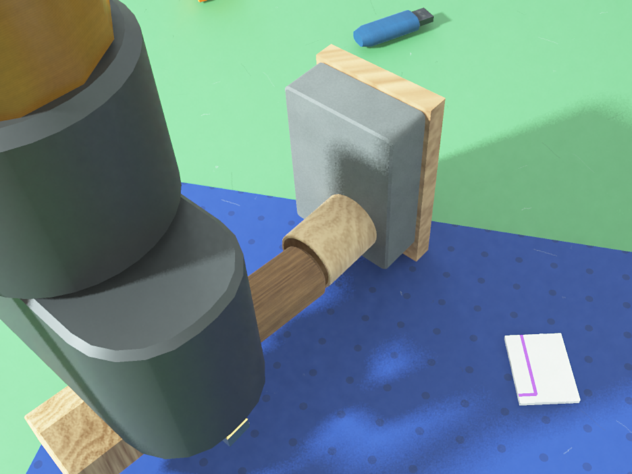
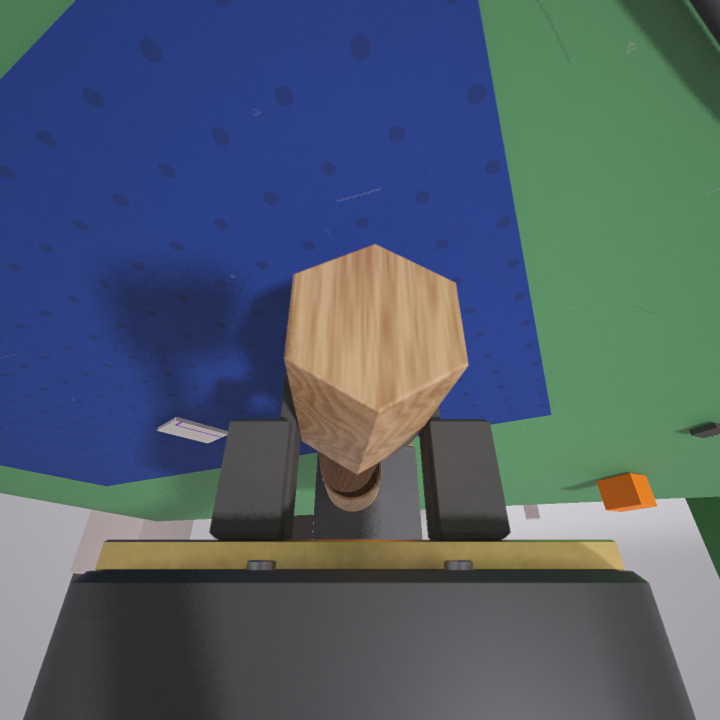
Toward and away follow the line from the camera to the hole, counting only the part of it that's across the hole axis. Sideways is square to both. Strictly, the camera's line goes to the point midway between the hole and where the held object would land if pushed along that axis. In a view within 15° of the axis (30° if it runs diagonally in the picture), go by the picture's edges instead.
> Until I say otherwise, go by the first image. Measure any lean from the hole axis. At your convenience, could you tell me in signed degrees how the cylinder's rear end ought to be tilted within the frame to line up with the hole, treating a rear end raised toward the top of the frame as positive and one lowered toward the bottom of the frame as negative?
-5°
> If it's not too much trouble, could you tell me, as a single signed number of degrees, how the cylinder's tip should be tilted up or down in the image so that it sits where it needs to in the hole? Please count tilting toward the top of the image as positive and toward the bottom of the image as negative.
+5°
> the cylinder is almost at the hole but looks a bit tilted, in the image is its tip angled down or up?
its tip is angled down.
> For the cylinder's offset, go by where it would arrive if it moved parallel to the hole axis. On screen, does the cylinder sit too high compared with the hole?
No
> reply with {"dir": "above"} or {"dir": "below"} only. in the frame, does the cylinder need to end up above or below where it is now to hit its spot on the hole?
{"dir": "above"}
